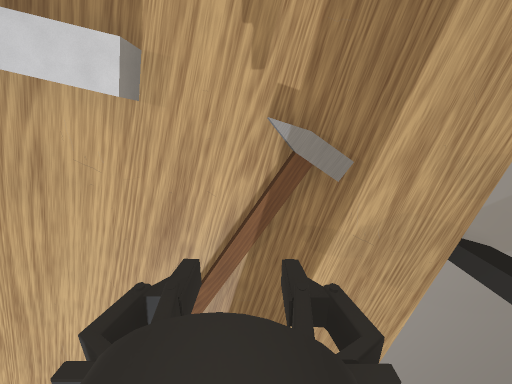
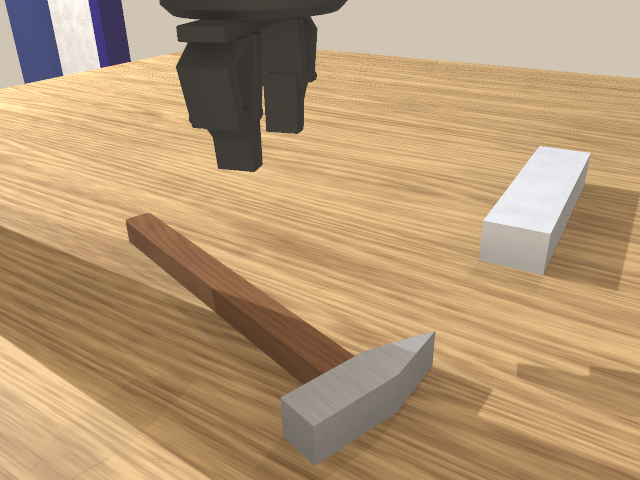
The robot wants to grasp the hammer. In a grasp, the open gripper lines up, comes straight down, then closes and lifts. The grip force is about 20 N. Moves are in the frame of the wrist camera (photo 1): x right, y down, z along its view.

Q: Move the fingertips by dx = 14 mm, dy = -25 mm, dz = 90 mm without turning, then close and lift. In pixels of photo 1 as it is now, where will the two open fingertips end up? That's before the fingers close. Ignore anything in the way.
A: (237, 214) and (284, 215)

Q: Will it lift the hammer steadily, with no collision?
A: Yes

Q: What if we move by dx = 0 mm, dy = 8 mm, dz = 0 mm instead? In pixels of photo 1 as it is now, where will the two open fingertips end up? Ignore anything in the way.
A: (200, 285) and (281, 285)

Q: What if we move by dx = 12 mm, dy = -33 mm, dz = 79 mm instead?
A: (234, 207) and (283, 207)

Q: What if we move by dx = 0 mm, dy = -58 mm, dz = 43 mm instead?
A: (214, 180) and (274, 180)

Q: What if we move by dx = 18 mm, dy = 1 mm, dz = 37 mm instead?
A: (236, 255) and (298, 255)

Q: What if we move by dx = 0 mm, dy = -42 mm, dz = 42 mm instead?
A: (214, 200) and (275, 200)

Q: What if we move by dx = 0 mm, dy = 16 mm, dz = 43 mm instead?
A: (214, 270) and (274, 270)

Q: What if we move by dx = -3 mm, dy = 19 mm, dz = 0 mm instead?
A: (196, 302) and (276, 302)

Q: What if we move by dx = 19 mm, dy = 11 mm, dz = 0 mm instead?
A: (232, 289) and (313, 290)
